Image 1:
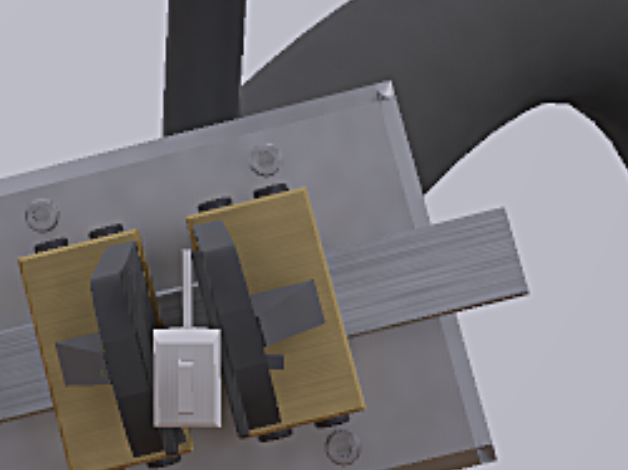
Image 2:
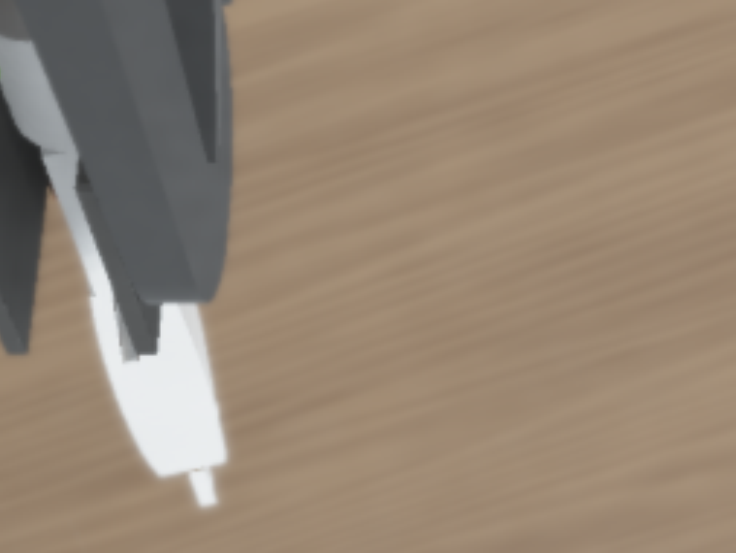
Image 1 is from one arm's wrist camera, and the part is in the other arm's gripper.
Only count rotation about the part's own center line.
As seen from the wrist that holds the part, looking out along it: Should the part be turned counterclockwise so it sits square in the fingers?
No
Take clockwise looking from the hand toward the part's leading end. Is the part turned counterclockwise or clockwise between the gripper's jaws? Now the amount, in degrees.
Counterclockwise, 14°
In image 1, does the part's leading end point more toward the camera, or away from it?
Toward
